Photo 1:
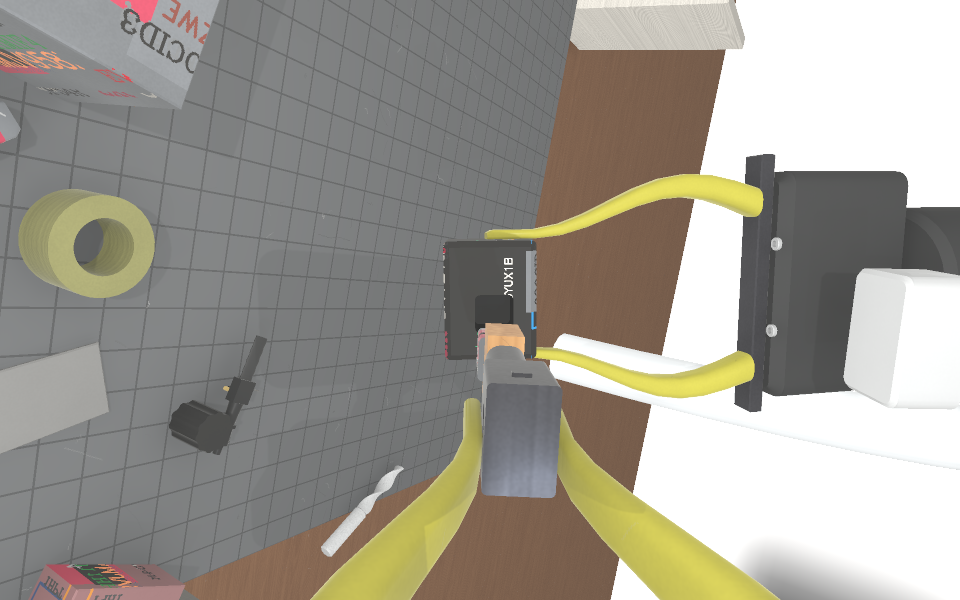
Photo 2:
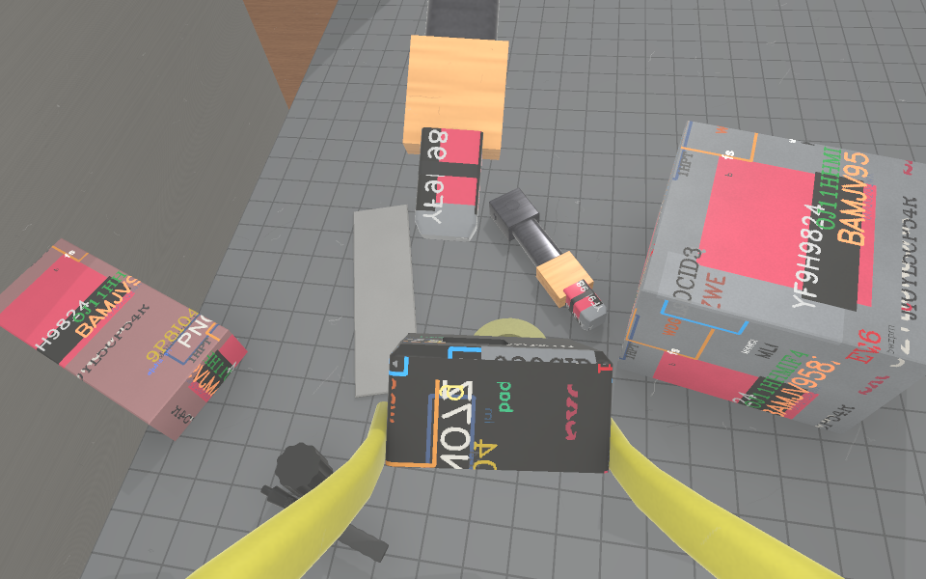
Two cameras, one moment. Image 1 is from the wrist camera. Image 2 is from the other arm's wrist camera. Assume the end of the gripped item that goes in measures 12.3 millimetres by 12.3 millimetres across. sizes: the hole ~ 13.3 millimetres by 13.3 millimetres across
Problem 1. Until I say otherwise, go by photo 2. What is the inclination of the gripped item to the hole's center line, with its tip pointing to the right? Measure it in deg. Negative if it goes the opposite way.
-2

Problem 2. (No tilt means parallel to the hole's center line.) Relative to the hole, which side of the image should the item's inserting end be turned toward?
Right

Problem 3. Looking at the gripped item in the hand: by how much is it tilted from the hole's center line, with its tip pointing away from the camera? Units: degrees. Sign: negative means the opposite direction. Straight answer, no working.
0

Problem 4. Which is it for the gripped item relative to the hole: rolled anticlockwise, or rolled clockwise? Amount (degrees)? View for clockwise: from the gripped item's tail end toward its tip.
4 deg clockwise

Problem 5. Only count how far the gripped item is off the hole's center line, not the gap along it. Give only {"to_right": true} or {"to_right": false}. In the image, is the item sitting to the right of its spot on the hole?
{"to_right": false}

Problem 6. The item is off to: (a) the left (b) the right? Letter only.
a
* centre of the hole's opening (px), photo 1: (494, 314)
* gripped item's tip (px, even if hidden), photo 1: (496, 346)
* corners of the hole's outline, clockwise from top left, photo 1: (474, 295), (513, 294), (513, 332), (475, 333)
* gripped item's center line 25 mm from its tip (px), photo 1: (501, 363)
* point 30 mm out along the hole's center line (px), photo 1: (498, 330)
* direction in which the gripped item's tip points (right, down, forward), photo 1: [-0.01, -0.10, 0.99]
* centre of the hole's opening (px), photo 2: (474, 340)
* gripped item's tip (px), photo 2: (445, 238)
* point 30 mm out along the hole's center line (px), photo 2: (480, 195)
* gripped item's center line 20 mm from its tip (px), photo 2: (453, 141)
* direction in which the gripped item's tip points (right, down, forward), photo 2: [-0.08, 1.00, -0.01]
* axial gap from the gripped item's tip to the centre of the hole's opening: 21 mm
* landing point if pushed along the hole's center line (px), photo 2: (441, 339)
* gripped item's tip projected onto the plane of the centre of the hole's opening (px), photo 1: (493, 333)

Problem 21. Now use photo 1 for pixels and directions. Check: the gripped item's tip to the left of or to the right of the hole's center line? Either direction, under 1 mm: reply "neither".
neither
